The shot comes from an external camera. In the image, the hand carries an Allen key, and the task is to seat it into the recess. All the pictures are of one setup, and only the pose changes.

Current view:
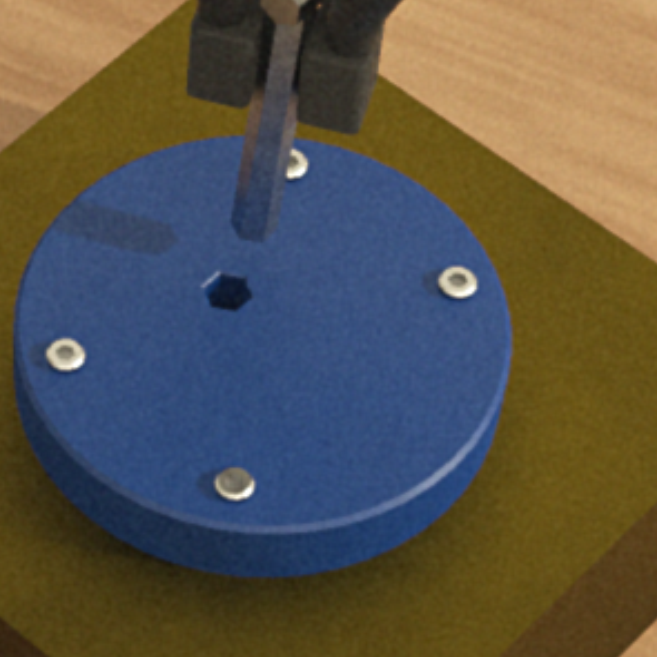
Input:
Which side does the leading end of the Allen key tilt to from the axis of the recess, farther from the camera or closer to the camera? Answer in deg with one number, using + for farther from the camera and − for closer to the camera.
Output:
-4

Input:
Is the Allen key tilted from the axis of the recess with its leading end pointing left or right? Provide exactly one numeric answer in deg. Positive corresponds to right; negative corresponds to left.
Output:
-3

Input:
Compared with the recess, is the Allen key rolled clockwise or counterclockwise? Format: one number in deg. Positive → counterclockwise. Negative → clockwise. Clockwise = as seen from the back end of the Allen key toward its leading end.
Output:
5

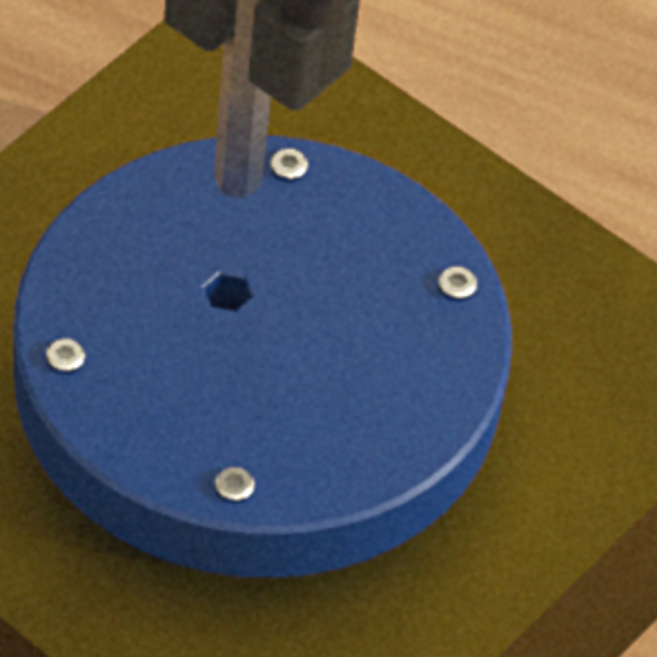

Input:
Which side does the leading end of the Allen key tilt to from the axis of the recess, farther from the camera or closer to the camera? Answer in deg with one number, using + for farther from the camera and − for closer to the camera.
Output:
0

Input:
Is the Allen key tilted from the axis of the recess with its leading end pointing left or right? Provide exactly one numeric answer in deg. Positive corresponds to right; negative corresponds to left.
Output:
0

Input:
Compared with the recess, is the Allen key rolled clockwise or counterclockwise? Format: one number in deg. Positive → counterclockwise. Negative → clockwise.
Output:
0

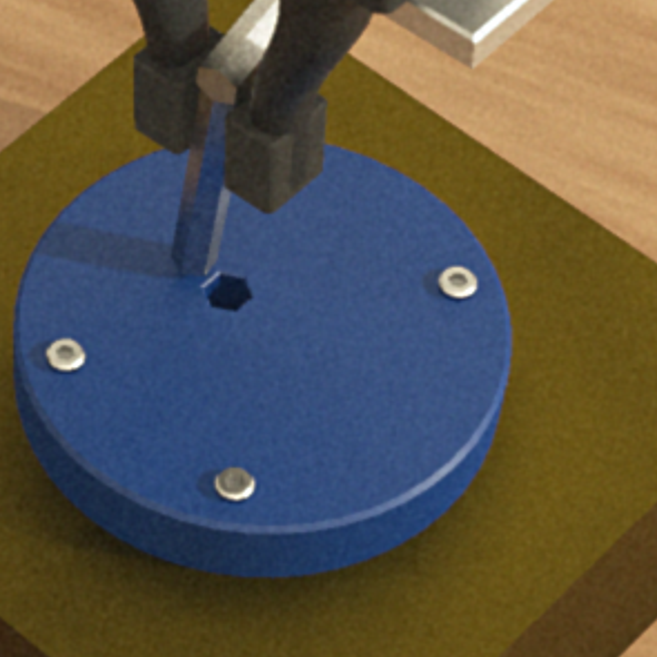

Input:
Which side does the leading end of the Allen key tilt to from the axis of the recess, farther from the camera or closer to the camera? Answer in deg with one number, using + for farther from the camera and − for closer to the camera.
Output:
5

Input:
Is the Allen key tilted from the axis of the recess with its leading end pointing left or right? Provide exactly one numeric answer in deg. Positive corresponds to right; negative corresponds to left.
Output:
-4

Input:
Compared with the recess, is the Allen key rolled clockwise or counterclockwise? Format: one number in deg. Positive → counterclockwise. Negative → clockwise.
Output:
9

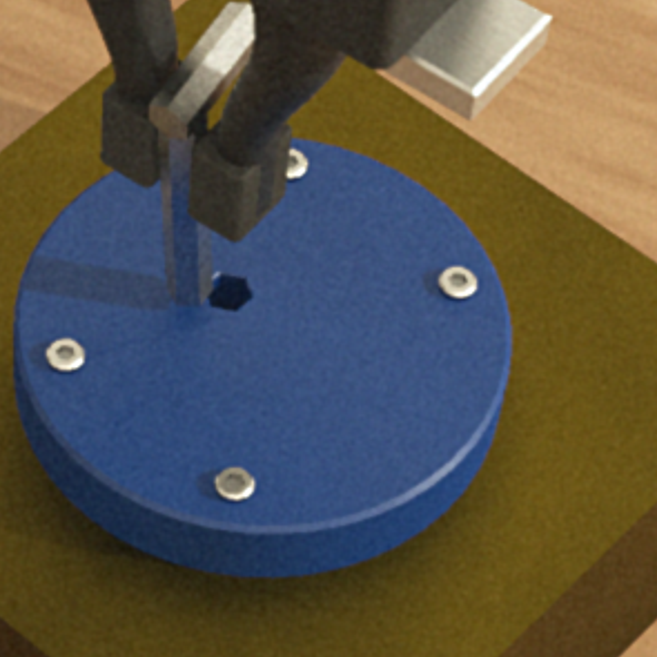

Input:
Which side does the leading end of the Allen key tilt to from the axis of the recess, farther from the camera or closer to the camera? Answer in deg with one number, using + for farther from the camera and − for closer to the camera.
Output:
6

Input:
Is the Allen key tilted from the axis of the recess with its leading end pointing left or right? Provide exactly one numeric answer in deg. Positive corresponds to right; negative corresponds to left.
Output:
3

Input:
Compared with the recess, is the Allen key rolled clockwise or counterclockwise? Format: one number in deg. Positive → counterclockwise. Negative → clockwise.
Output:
9

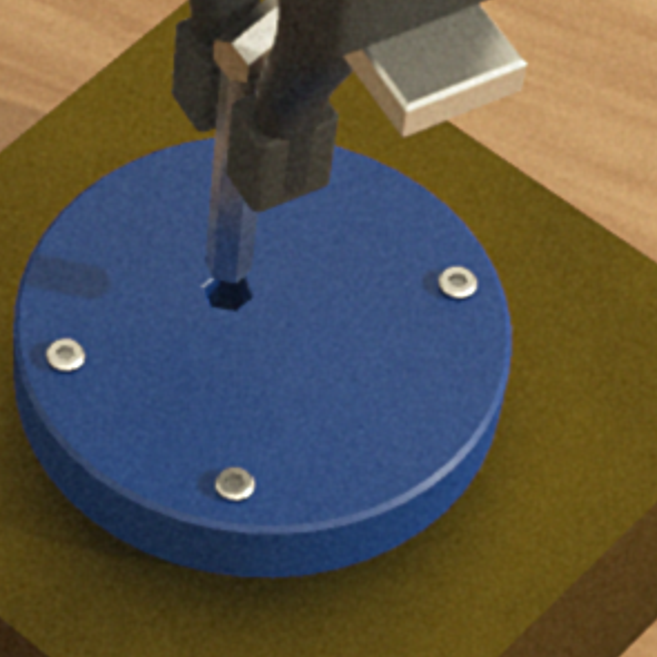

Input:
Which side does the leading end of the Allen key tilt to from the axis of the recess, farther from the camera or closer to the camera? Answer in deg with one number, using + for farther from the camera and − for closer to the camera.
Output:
0

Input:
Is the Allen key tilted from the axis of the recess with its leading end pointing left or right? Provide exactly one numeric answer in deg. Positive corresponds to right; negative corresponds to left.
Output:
0

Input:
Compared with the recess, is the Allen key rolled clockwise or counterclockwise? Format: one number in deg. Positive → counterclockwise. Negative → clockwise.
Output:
0

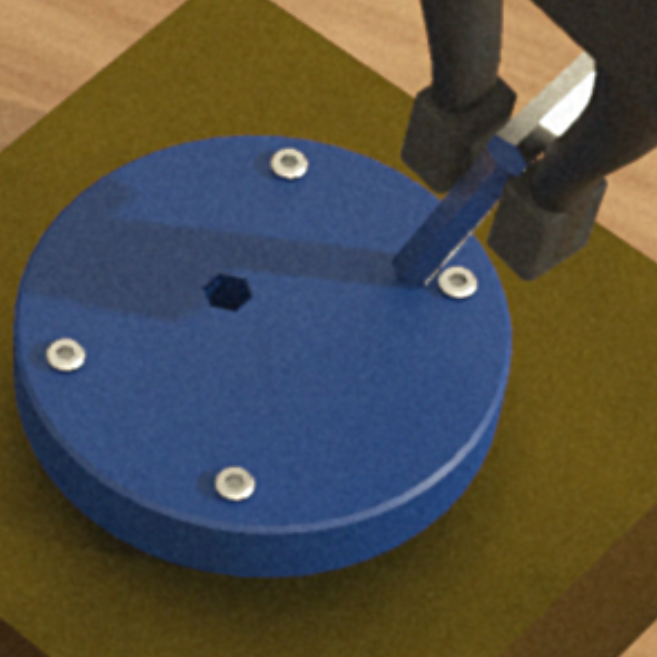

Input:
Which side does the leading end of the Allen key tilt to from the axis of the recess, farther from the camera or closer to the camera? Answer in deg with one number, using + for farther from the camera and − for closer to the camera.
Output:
14

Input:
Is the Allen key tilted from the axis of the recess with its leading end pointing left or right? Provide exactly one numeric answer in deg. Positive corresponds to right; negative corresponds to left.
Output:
-14

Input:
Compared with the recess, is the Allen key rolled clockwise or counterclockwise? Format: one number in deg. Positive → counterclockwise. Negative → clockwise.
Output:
1

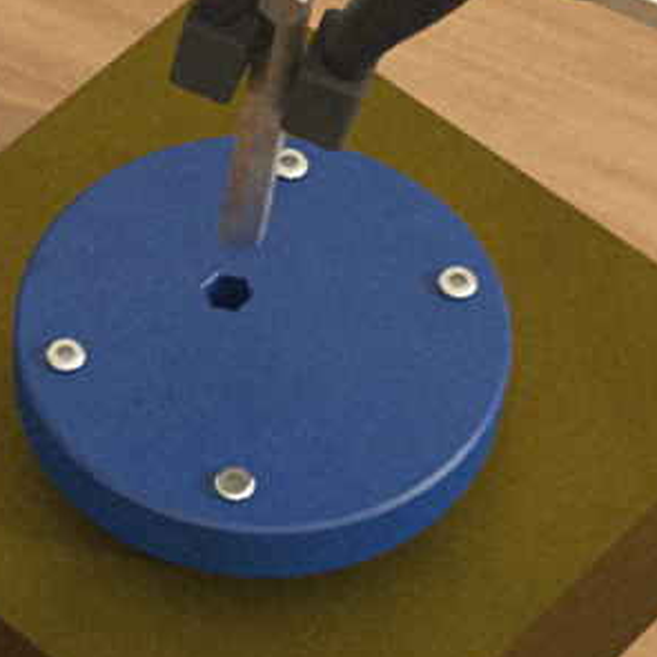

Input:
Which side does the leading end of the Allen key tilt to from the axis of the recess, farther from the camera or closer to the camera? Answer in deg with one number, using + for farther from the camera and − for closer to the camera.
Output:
-5

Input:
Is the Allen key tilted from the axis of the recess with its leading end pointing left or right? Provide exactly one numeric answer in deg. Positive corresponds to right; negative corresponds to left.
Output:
-4

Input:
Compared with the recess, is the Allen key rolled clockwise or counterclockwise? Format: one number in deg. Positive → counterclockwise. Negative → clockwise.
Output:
20

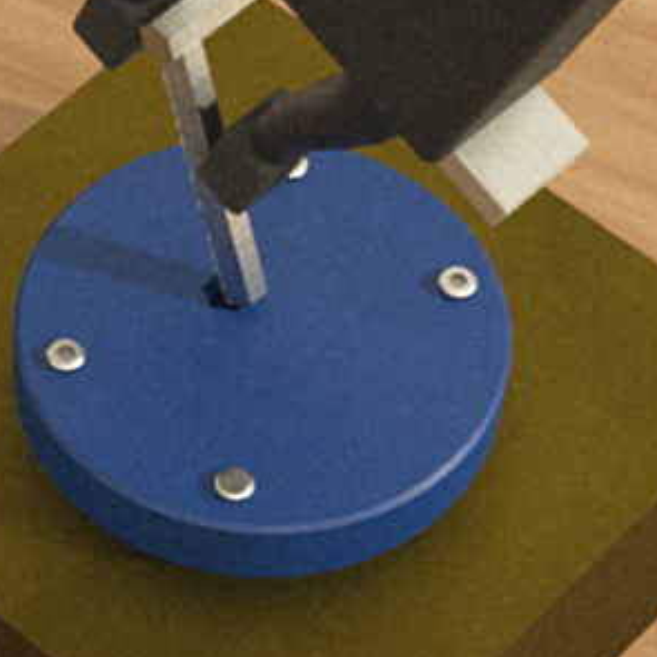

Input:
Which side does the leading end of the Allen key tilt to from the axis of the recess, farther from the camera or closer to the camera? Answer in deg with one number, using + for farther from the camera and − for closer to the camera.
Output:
-14

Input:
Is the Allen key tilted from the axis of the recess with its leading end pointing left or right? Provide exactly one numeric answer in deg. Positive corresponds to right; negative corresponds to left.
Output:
17

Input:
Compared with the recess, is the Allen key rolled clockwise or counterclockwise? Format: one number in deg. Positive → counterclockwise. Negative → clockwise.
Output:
-2
